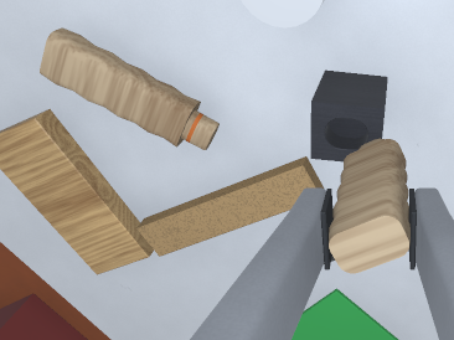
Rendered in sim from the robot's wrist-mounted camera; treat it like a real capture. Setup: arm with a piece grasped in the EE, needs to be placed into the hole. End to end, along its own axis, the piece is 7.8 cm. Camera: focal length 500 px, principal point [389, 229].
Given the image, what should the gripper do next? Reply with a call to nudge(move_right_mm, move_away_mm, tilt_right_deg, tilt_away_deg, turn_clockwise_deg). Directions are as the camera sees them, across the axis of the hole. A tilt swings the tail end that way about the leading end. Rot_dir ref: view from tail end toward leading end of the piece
nudge(-13.5, -5.7, 0, 5, 29)
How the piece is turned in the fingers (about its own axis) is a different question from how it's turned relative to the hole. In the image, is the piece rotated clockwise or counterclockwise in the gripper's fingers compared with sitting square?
counterclockwise
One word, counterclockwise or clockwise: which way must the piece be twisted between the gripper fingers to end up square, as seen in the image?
clockwise
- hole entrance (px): [346, 134]
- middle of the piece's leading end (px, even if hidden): [375, 153]
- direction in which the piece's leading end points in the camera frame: [0.00, -0.48, 0.88]
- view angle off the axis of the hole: 24°
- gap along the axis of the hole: 0.8 mm
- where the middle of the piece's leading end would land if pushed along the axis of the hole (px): [375, 152]
